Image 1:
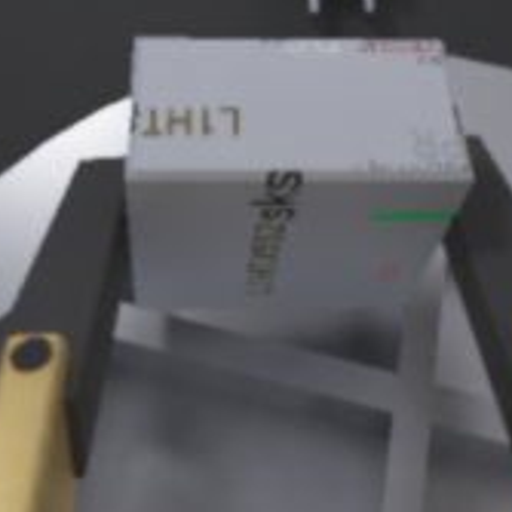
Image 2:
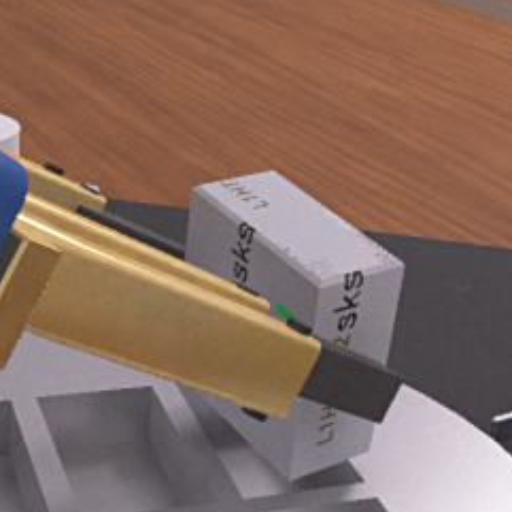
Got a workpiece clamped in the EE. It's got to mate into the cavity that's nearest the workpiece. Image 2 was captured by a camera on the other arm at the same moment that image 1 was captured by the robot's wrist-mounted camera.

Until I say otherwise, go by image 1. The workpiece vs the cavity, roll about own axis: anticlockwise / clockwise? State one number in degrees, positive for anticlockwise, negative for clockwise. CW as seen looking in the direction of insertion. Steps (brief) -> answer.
Across its leading end, its midline runs from (145, 246) to (389, 244)
Matched to the cavity, that would run from (152, 211) to (389, 280)
So it's rolled about 17° anticlockwise
So: 17
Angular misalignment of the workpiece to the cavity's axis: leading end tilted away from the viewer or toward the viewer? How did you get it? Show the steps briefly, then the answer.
Leading end at (268, 245)
30 mm back along its center line: (284, 161)
If it were straight, that would be at (259, 155)
The difference has a component of 8.1 px toward the viewer
At about 6.29 px/mm, that's 8.1 / 6.29 = 1.3 mm
Its top leans asin(1.3 / 30) = 2° that way, so its leading end points away from the viewer
So: away
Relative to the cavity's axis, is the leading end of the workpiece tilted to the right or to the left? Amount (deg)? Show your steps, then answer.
Leading end at (268, 245)
30 mm back along its center line: (284, 161)
If it were straight, that would be at (259, 155)
The difference has a component of 24.9 px to the right
At about 6.86 px/mm, that's 24.9 / 6.86 = 3.6 mm
Its top leans asin(3.6 / 30) = 7° that way, so its leading end points to the left
So: left, 7 deg
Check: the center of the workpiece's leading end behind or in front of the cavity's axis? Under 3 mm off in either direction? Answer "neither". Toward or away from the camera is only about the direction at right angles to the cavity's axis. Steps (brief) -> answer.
Image 1: leading end at (268, 245), cavity at (266, 256)
Image 2: leading end at (267, 412), cavity at (265, 430)
Let g be the gap along the axis, d the offset away from image 1's camera, and s the offset to the right in image 1
s ≈ 0.5 mm
In image 1 it looks 1.7 mm out along the axis: 0.4 g + 0.92 d = 1.7
In image 2 it looks 3.8 mm out along the axis: 0.87 g + 0.33 d - 0.37 s = 3.8
Solving: g = 4.6 mm, d = -0.2 mm
So: neither
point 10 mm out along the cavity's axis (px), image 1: (264, 230)
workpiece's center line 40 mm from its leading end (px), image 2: (291, 249)
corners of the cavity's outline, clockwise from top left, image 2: (175, 383), (282, 372), (365, 482), (243, 498)
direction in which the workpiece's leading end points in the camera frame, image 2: [-0.13, 0.89, 0.44]
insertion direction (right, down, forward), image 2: [-0.08, 0.94, 0.33]
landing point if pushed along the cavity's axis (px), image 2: (266, 431)
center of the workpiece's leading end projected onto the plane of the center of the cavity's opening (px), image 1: (269, 257)
